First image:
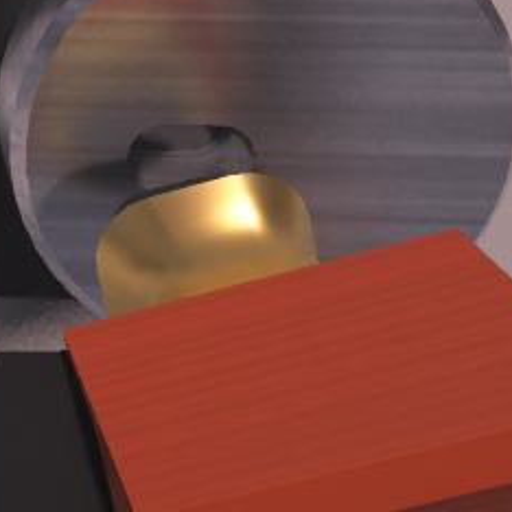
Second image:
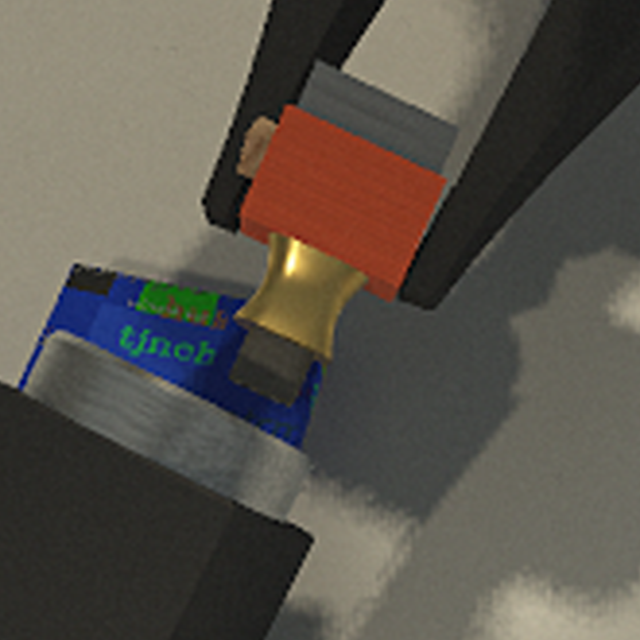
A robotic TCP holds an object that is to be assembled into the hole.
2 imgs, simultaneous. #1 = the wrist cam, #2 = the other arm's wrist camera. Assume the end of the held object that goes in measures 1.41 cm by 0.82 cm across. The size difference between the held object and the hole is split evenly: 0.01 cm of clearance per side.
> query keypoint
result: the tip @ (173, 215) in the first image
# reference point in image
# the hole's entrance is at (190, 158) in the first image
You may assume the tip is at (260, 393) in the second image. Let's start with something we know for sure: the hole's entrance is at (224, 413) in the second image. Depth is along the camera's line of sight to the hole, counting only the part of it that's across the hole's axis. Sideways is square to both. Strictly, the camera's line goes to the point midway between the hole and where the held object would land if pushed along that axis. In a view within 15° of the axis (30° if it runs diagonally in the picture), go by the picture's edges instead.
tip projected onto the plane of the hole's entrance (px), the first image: (157, 187)
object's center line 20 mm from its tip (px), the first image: (239, 317)
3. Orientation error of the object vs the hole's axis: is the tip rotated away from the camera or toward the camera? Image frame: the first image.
toward
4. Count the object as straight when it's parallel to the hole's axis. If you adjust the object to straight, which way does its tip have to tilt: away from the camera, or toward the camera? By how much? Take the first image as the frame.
Away from the camera, 2 degrees
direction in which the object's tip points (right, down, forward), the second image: [-0.40, 0.91, 0.03]
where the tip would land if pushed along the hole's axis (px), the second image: (244, 424)
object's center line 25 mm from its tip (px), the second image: (310, 278)
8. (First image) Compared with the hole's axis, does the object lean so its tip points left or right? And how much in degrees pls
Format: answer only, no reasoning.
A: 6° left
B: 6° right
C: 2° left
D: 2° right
C
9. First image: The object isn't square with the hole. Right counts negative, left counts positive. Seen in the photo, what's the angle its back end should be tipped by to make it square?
2°
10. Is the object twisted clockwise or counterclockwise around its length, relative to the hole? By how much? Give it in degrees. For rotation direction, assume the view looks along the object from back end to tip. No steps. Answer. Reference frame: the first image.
17° counterclockwise
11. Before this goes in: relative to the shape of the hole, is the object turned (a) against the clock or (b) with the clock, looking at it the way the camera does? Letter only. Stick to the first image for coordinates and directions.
a
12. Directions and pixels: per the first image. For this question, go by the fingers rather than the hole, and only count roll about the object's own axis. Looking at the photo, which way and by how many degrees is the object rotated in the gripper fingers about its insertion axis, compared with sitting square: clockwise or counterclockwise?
counterclockwise, 17°
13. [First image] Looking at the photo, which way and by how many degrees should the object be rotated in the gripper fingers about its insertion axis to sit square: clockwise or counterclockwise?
clockwise, 17°
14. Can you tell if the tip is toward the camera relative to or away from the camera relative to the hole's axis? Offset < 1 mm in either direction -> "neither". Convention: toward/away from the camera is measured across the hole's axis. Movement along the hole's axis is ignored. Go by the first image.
away
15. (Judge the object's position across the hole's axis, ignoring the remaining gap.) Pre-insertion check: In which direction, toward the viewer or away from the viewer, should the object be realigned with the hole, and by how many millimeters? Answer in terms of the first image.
Toward the viewer, 1.3 mm
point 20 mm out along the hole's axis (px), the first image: (245, 245)
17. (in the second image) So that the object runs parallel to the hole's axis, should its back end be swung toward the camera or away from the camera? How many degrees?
2° toward
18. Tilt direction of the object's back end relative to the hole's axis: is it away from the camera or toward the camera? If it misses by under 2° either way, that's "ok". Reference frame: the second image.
ok
